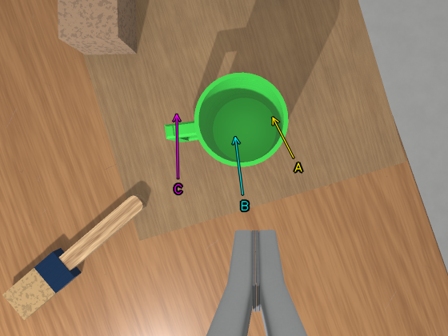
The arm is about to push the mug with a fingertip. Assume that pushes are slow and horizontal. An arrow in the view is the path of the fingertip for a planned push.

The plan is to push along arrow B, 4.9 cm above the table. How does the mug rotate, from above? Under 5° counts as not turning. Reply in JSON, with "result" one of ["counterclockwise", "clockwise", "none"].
{"result": "none"}

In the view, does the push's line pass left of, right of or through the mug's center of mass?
Through it

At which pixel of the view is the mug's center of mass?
(236, 127)

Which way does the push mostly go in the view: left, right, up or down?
up

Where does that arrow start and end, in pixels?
From (242, 194) to (235, 137)
